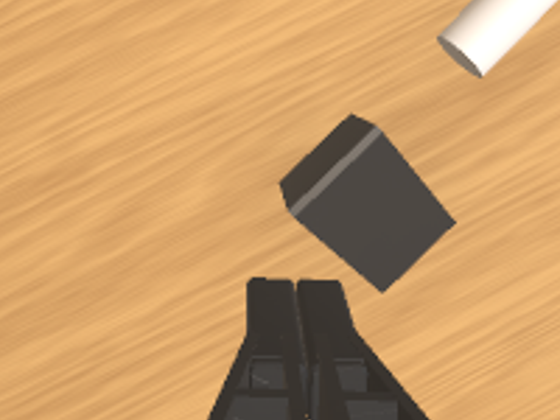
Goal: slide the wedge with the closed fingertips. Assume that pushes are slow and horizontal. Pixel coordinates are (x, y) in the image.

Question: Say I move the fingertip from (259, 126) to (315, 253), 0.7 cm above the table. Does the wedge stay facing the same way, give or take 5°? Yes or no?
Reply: No
